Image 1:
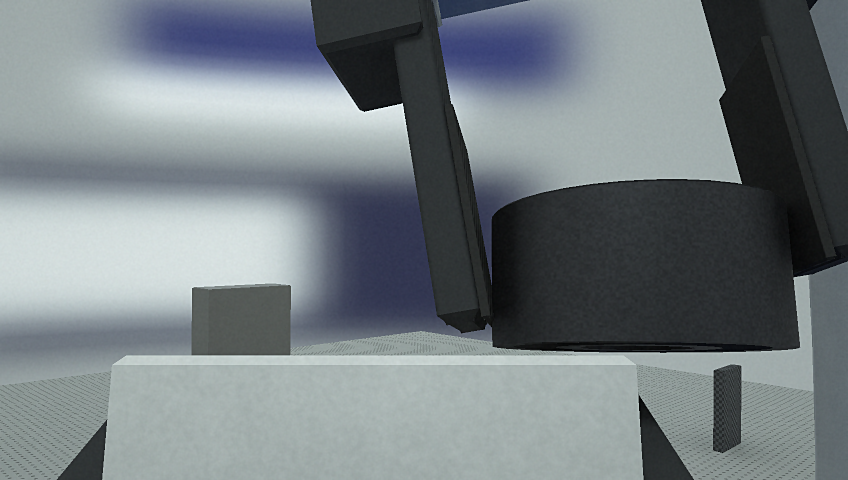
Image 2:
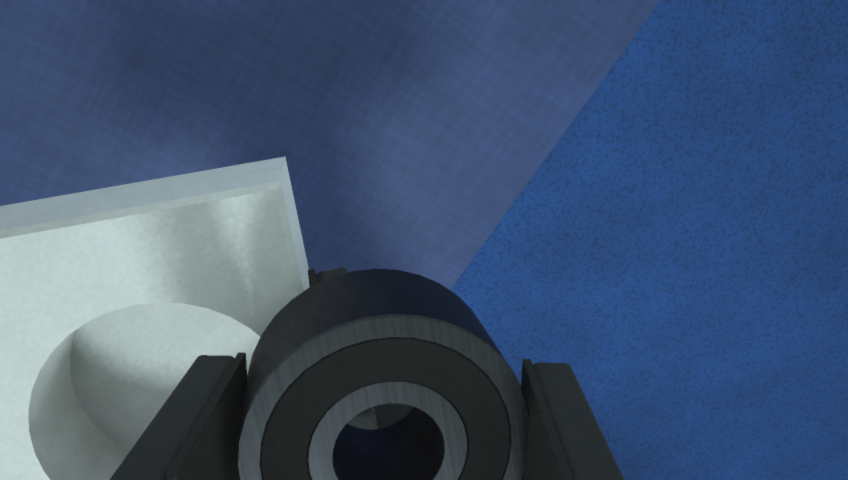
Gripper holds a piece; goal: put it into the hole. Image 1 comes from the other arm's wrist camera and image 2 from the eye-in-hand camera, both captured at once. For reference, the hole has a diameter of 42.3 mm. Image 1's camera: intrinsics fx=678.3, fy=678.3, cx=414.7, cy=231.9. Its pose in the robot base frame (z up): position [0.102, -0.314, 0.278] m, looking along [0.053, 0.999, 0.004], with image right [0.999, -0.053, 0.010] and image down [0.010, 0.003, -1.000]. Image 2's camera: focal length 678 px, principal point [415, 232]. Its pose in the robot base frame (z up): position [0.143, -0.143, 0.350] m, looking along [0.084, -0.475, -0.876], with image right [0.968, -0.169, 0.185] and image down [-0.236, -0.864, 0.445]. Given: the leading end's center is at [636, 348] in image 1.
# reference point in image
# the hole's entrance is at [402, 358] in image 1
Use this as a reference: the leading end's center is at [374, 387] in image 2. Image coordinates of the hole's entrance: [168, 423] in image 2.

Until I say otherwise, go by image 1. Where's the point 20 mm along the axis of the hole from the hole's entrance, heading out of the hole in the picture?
[402, 222]
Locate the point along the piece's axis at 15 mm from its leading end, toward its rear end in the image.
[631, 245]
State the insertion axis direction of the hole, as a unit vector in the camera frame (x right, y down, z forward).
[0.00, 0.98, -0.19]
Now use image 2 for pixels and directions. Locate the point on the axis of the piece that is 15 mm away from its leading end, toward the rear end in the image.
[385, 436]
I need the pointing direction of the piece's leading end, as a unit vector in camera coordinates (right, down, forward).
[-0.16, -0.26, 0.95]
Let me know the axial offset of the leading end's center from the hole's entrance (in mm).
1.5 mm
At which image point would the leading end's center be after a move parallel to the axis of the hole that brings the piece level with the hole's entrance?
[373, 382]
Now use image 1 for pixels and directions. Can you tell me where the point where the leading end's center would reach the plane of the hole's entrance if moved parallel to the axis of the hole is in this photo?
[636, 358]
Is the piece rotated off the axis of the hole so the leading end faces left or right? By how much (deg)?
Left, 0.8°
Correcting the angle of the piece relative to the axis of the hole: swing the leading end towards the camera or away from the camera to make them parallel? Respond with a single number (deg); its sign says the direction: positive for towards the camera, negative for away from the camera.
-0.7
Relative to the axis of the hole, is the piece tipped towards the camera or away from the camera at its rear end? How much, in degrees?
Away, 0.7°
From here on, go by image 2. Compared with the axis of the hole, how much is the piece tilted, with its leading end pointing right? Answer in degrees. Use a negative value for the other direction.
-0.7
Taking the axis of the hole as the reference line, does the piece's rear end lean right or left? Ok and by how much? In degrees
Right, 0.7°
